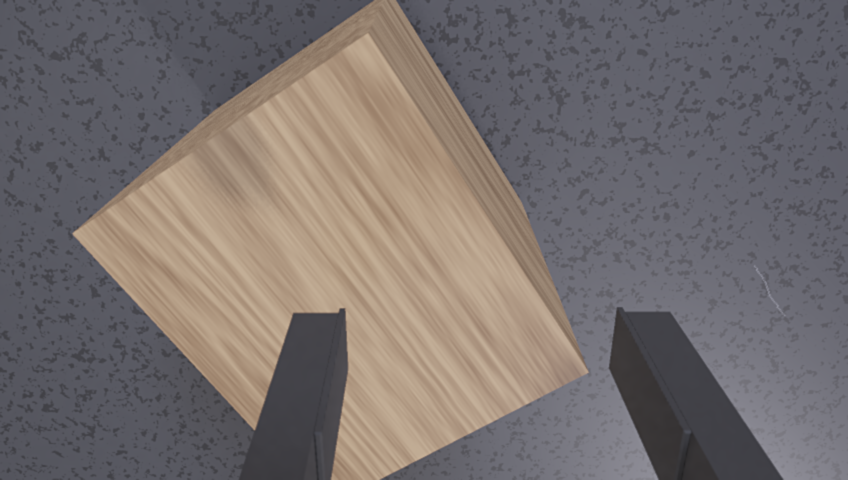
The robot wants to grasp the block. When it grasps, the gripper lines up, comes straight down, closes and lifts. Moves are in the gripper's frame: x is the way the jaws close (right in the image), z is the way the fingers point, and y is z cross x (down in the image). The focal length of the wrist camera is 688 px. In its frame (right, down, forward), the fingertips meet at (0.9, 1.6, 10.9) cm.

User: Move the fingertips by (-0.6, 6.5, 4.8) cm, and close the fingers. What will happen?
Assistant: The fingers miss it, and close on air.
